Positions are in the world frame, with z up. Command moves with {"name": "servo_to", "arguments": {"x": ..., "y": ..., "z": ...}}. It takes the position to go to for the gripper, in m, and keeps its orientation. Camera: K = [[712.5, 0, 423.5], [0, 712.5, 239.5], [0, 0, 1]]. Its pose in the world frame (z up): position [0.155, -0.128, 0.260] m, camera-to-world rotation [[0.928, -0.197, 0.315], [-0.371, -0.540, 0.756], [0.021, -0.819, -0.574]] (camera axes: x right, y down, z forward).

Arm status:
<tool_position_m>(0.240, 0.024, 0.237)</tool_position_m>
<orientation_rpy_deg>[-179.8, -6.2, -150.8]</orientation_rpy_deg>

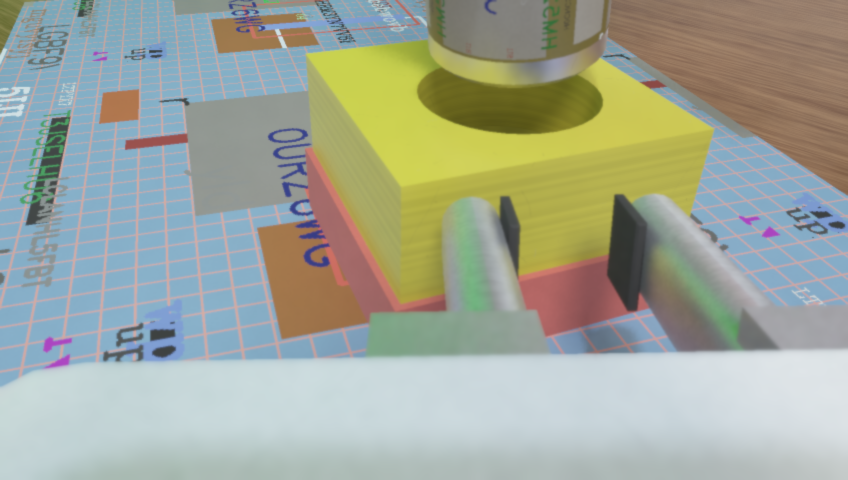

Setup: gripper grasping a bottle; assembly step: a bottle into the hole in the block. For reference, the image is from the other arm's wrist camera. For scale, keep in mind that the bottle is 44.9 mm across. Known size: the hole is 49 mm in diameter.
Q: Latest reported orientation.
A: [-179.8, -6.2, -150.8]
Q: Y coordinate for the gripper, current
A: 0.024
